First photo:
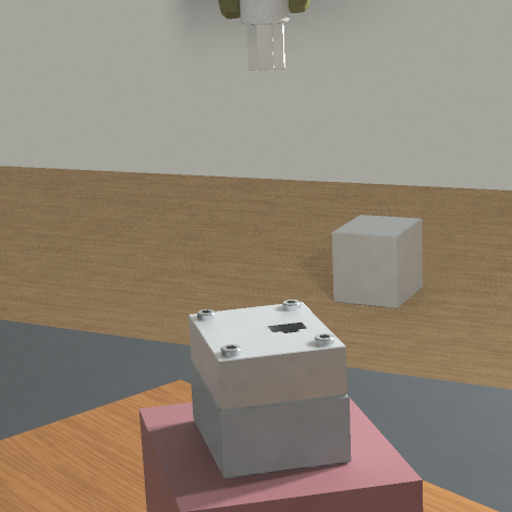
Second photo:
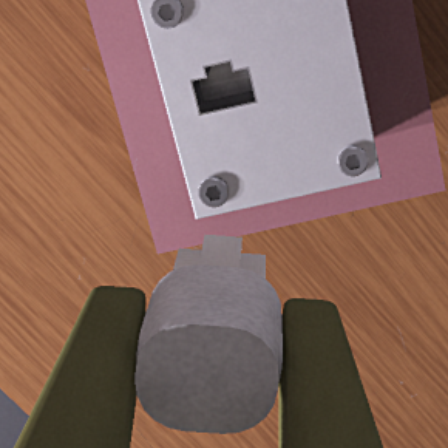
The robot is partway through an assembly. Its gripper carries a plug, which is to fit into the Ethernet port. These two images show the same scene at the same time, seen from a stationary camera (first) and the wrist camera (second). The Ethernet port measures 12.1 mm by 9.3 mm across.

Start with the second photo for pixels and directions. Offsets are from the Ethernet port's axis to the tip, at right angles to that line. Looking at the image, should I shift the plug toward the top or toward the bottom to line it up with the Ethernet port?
Shift it toward the top of the image.
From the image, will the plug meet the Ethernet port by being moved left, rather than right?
Yes
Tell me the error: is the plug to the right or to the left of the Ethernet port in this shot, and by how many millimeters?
To the right, 2.9 millimeters
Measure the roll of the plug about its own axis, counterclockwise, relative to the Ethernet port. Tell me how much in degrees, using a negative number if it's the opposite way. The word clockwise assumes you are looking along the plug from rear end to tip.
-17.7
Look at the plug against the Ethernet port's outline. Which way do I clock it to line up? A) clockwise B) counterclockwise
B
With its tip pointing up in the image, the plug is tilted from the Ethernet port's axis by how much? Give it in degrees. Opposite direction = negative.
0.0
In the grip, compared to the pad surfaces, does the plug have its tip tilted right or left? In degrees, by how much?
Right, 1.4°
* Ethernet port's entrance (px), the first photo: [287, 327]
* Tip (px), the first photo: [266, 68]
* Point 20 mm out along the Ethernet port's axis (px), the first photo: [285, 270]
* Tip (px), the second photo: [220, 274]
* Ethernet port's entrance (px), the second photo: [223, 91]
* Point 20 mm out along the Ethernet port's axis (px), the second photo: [219, 108]
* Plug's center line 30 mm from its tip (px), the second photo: [208, 368]
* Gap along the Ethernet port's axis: 86.5 mm
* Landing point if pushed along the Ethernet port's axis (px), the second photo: [238, 140]
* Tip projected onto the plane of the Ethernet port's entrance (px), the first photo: [277, 318]
